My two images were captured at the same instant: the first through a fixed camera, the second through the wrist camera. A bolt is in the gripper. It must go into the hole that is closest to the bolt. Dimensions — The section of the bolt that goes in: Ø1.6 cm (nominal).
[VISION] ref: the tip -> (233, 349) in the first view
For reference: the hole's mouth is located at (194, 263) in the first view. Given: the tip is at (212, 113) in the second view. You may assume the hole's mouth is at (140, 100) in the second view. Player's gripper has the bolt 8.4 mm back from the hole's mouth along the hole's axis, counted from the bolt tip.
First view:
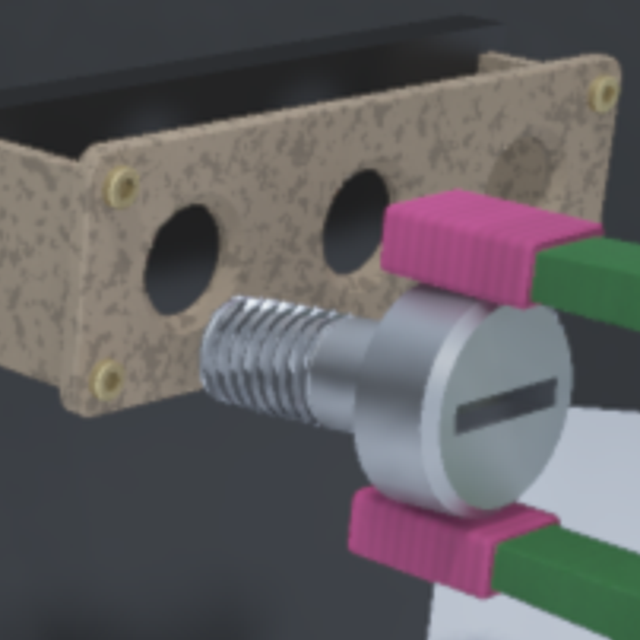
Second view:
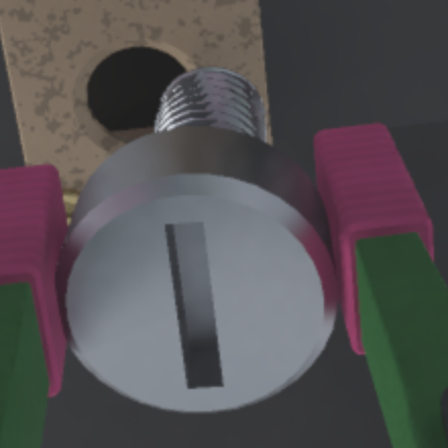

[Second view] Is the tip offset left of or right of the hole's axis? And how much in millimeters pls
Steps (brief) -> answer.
Tip at (212, 113), hole at (140, 100)
Gap along the axis ≈ 8.4 mm
Pushed straight in, it lands at (209, 88)
Its miss has a component of 69.3 px right
Scale that way ≈ 6.53 px/mm
Offset = 69.3 / 6.53 = 10.6 mm
So: Right, 10.6 mm

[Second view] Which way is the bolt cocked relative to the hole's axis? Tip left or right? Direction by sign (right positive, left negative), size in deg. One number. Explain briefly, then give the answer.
Tip at (212, 113)
30 mm back along its center line: (202, 222)
If it were straight, that would be at (225, 224)
The difference has a component of 22.8 px left
At about 8.32 px/mm, that's 22.8 / 8.32 = 2.7 mm
Its tail end leans asin(2.7 / 30) = 5° that way, so its tip points right
So: 5

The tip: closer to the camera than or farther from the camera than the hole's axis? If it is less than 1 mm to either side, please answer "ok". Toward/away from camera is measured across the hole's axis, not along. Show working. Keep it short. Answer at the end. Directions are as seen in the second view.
The second view: tip at (212, 113), hole at (140, 100)
The first view: tip at (233, 349), hole at (194, 263)
Let g be the gap along the axis, d the offset away from the second view's camera, and s the offset to the right in the second view
s ≈ 10.6 mm
In the second view it looks 1.7 mm out along the axis: 0.43 g + 0.9 d - 0.07 s = 1.7
In the first view it looks 9.1 mm out along the axis: 0.75 g - 0.63 d + 0.18 s = 9.1
Solving: g = 8.5 mm, d = -1.3 mm
So: Closer

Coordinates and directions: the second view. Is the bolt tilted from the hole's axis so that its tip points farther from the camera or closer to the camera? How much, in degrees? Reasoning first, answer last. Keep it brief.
If it were straight, the bolt would be seen about 27° from end-on
It's seen about 26° from end-on
Its tail end leans 27 - 26 = 1° closer to the camera, so its tip points farther from the camera
So: Farther, 1 degree

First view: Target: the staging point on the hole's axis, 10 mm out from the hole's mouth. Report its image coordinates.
(245, 279)

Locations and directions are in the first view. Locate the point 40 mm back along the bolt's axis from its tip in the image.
(462, 397)

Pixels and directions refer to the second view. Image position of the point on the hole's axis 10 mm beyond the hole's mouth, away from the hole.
(139, 130)

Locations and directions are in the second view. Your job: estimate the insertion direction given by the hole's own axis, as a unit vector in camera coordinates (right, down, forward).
[-0.09, -0.37, 0.93]

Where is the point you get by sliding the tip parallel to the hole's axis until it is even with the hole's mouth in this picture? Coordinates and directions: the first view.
(190, 335)

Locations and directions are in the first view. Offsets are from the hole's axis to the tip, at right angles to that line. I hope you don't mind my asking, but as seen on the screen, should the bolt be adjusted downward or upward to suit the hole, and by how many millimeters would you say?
Upward, 9.8 mm

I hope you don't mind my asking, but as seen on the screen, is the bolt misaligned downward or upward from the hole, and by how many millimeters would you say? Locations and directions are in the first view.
Downward, 9.8 mm
